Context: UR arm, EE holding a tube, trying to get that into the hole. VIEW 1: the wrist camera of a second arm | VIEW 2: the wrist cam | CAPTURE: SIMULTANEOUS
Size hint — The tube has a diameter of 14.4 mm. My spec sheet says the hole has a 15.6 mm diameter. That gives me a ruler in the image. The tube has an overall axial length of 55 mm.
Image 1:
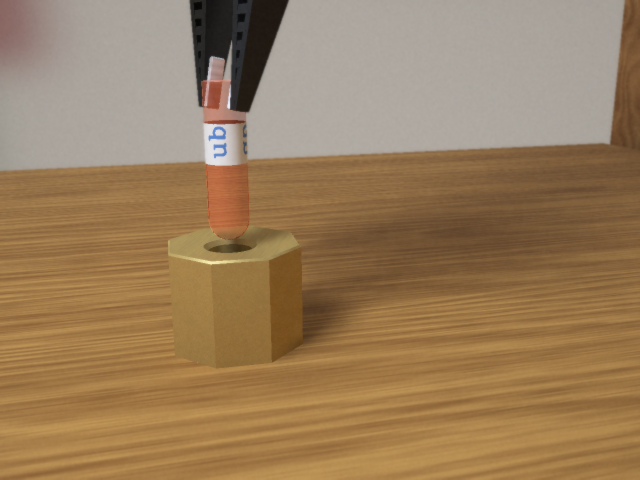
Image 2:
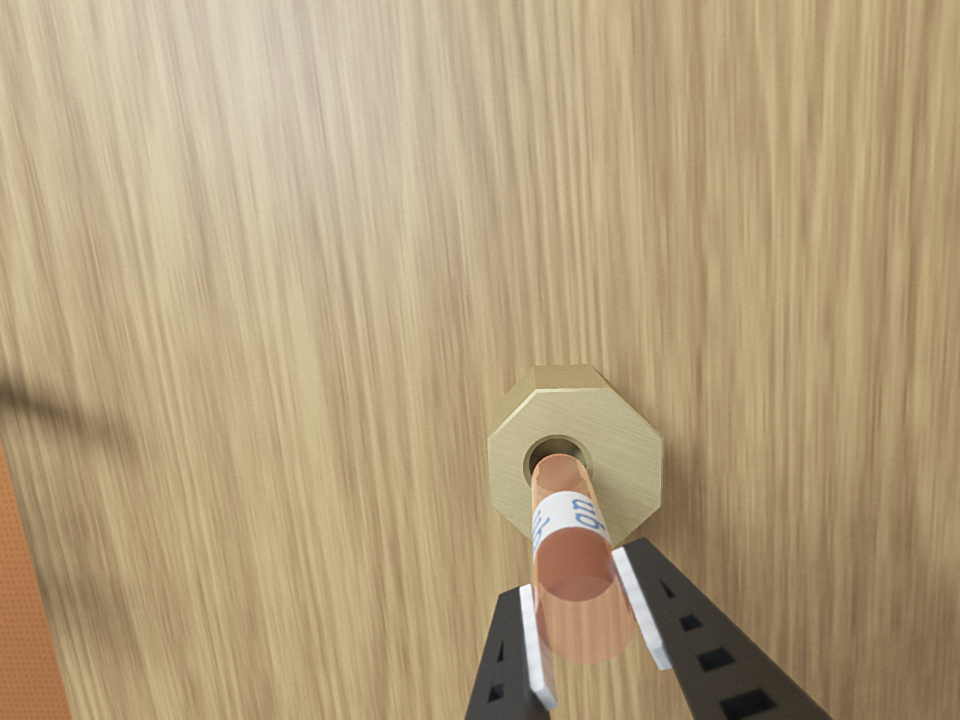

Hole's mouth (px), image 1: [230, 245]
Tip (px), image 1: [229, 238]
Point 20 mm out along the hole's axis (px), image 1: [227, 190]
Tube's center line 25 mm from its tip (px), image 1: [227, 169]
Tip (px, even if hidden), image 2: [558, 471]
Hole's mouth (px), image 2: [557, 467]
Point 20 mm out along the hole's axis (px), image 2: [563, 502]
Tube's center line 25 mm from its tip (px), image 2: [566, 518]
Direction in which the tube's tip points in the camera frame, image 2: [0.10, -0.16, 0.98]
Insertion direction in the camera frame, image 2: [0.10, -0.16, 0.98]
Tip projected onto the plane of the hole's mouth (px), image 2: [557, 467]
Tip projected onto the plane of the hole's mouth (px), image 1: [230, 245]
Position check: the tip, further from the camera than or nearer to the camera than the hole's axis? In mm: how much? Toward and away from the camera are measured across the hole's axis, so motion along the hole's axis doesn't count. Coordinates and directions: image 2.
0.0 mm
